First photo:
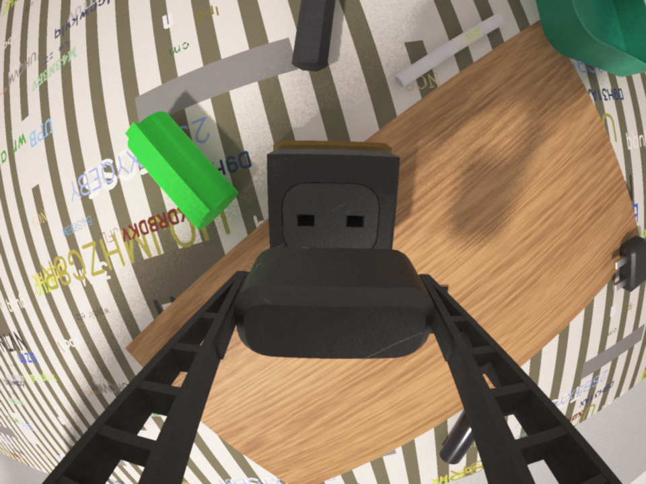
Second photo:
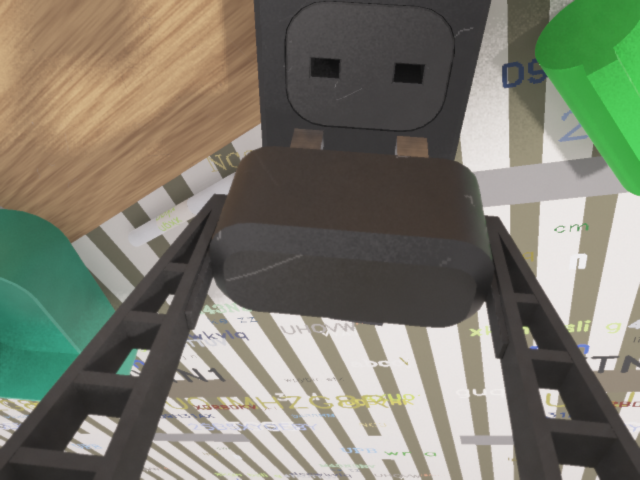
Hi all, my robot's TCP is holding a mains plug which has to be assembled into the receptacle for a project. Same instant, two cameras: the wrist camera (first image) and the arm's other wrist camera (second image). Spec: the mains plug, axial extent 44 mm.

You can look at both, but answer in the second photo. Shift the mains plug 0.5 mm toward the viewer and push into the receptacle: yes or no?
No. That move goes the wrong way. Shift the mains plug 0.5 mm away from the viewer. Then push it straight in.
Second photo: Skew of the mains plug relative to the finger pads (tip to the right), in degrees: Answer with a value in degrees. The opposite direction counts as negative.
0
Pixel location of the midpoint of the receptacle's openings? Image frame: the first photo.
(330, 221)
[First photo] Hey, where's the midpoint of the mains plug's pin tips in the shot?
(332, 252)
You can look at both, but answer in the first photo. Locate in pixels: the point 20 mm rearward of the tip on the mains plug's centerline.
(333, 280)
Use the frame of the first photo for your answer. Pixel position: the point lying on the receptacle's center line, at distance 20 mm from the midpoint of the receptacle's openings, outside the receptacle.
(331, 237)
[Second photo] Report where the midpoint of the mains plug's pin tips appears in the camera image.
(359, 139)
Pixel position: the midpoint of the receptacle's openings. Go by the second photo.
(366, 71)
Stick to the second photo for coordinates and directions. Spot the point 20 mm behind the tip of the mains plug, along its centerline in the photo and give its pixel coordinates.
(354, 197)
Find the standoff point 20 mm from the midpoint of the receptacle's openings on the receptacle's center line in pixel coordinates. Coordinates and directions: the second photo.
(363, 110)
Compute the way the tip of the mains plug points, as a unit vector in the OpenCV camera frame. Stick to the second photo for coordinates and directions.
[0.10, -0.69, 0.72]
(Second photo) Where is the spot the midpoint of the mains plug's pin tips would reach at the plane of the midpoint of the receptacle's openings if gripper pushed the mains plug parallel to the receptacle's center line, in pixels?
(365, 69)
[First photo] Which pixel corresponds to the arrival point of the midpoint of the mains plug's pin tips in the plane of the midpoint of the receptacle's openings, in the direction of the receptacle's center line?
(331, 222)
